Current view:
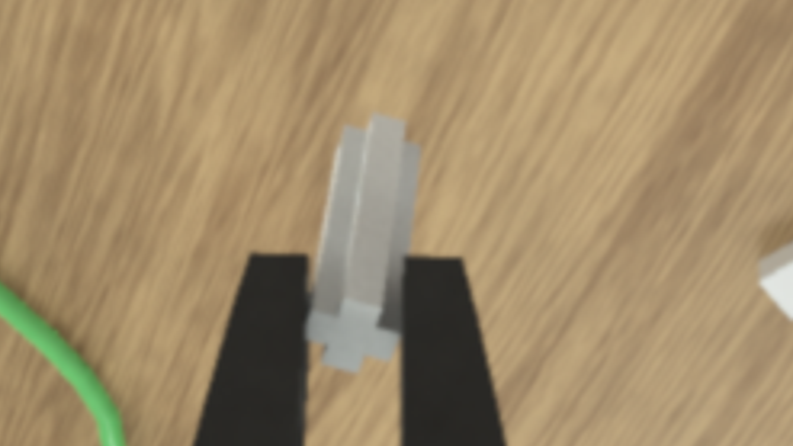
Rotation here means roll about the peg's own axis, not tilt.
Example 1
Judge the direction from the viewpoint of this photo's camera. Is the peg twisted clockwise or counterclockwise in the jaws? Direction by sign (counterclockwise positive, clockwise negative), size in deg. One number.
-15

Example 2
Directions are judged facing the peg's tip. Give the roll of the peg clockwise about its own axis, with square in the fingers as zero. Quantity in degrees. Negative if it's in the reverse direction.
-15
